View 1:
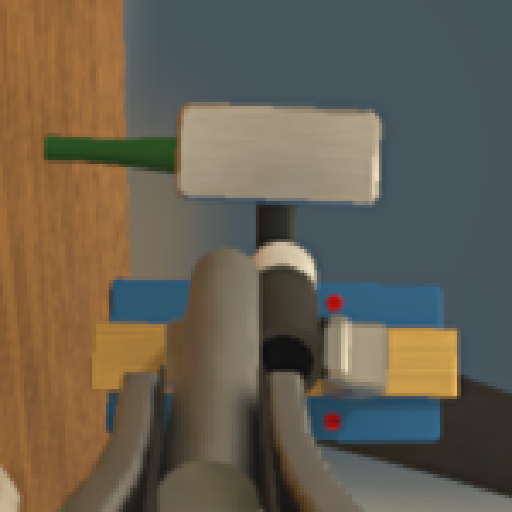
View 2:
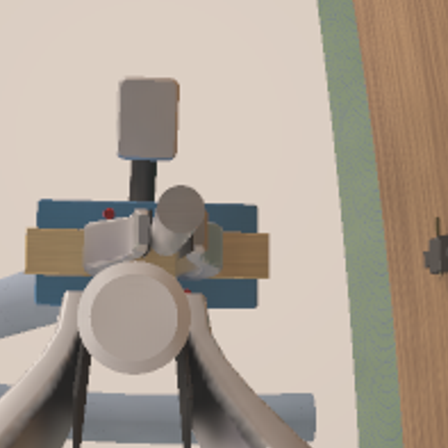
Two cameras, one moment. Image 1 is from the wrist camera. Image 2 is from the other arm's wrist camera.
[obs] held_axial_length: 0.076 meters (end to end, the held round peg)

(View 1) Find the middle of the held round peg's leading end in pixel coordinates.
(225, 280)

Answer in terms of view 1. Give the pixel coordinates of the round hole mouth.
(283, 362)

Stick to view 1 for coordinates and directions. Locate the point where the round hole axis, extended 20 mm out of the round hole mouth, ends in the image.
(284, 408)

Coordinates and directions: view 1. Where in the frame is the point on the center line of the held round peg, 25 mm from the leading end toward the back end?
(220, 336)

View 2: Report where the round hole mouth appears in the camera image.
(134, 322)

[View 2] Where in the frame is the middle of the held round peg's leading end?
(181, 209)

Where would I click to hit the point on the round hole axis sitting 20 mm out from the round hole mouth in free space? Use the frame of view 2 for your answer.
(134, 323)

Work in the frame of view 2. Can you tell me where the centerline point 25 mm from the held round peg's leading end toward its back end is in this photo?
(175, 221)

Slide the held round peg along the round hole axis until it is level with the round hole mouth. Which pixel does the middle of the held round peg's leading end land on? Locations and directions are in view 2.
(188, 189)

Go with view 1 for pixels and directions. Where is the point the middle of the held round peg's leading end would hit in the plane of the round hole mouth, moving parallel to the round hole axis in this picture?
(230, 229)

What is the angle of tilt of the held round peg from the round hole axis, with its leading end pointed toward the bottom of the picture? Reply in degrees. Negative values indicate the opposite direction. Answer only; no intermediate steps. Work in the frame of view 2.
1

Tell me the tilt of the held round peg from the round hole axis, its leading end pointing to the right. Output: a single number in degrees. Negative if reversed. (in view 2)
0

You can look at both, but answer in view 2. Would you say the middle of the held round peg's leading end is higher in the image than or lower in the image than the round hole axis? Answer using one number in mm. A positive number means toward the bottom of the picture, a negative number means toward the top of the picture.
-26

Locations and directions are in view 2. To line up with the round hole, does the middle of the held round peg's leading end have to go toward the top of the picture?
no

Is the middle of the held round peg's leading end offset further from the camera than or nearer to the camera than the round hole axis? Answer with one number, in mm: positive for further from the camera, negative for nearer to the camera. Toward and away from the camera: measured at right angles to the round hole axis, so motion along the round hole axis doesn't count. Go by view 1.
-26

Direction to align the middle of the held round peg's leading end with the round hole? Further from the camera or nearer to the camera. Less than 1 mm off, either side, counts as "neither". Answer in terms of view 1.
further
